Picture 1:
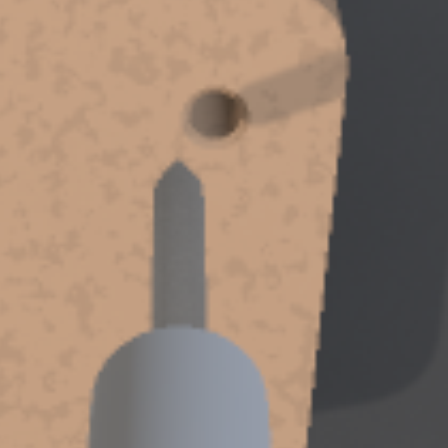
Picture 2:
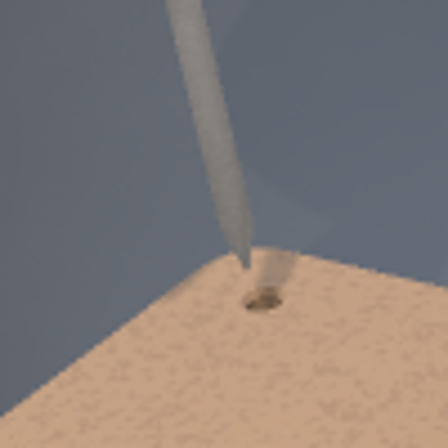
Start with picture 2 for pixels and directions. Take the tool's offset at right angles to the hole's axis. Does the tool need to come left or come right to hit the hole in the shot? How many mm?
Right, 1.0 mm
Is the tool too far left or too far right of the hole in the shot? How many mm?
Left, 1.0 mm
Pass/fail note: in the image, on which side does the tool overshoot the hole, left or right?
Left
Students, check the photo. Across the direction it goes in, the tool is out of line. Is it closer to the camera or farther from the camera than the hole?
Closer
